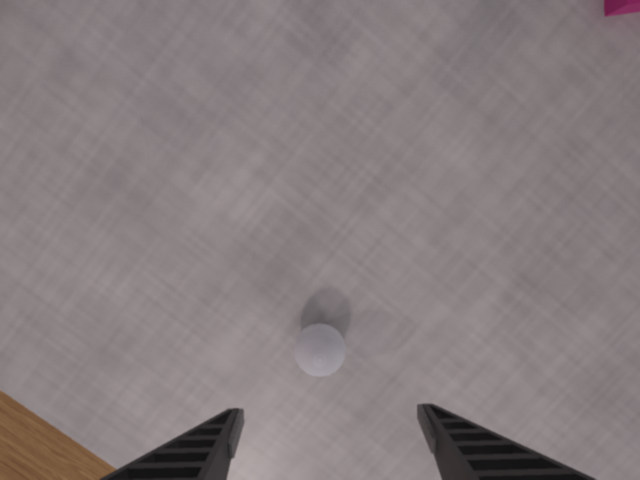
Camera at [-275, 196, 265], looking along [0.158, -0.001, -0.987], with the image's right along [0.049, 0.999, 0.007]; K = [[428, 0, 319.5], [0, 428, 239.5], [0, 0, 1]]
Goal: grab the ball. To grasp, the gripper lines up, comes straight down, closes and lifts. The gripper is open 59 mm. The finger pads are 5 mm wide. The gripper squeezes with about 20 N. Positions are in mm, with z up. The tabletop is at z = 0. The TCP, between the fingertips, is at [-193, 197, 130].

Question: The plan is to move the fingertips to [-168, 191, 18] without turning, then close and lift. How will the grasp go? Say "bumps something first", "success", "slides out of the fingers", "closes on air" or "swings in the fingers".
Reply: success

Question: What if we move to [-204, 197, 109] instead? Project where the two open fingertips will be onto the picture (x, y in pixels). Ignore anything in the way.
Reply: [251, 359] and [404, 355]

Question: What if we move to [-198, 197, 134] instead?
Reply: [240, 409] and [419, 404]

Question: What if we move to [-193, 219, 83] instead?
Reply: [310, 354] and [441, 350]

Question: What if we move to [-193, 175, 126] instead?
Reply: [183, 412] and [352, 408]

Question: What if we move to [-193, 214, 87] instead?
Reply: [300, 359] and [434, 355]

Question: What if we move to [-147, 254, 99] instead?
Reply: [398, 467] and [535, 464]
